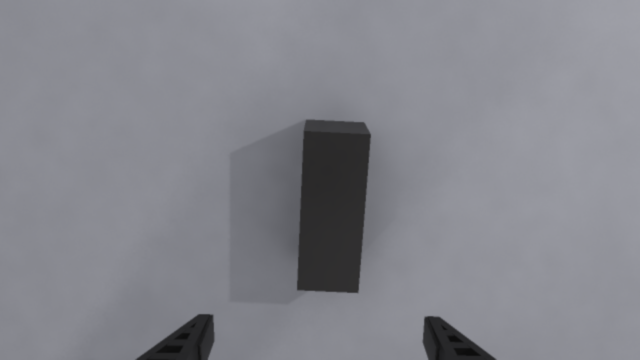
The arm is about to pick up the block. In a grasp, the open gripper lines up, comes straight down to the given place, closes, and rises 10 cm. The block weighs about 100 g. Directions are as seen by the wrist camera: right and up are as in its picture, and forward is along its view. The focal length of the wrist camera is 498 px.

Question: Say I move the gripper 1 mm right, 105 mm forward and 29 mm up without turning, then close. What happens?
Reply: It's held firmly, and lifts cleanly.
